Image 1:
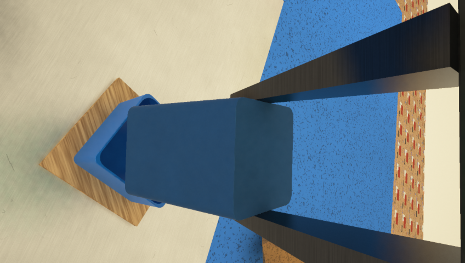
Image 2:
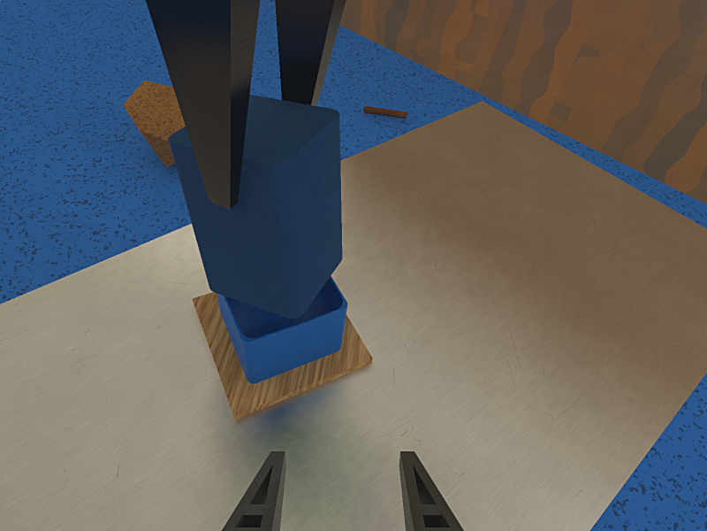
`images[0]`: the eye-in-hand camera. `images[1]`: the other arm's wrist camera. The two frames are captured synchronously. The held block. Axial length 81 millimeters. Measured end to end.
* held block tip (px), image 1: (162, 149)
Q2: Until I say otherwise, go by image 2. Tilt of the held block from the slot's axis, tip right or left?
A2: right
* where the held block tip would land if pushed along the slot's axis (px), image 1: (154, 150)
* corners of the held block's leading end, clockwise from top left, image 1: (127, 105), (193, 112), (190, 186), (124, 196)
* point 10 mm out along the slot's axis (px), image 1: (162, 150)
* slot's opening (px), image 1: (154, 150)
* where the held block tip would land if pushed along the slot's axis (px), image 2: (278, 284)
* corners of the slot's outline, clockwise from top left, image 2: (212, 263), (305, 236), (347, 306), (245, 342)
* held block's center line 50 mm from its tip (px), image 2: (266, 189)
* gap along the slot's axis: 10.9 mm
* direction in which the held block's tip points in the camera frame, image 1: [-0.79, 0.00, 0.62]
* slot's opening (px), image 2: (278, 284)
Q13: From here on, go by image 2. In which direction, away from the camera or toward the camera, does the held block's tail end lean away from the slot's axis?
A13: away
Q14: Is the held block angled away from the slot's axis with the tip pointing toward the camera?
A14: yes
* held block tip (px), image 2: (278, 271)
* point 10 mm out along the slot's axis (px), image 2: (277, 272)
